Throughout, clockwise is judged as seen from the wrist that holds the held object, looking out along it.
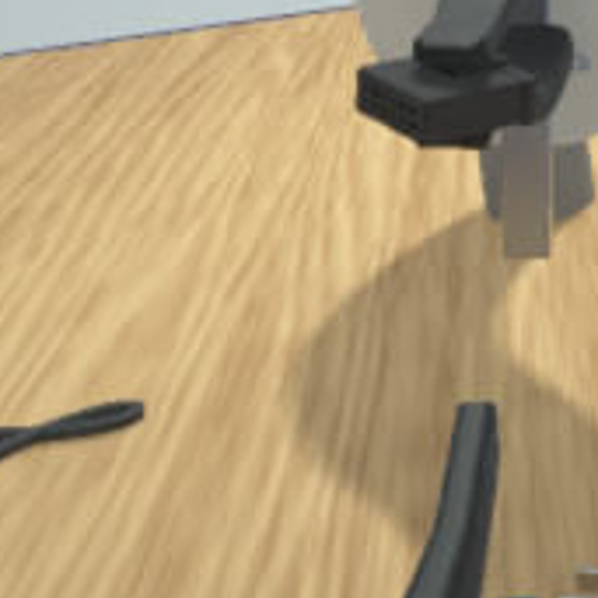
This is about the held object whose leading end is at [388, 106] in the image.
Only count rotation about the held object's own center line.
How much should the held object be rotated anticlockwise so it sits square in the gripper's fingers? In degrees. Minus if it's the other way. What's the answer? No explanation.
-9

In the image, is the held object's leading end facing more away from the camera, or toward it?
Toward
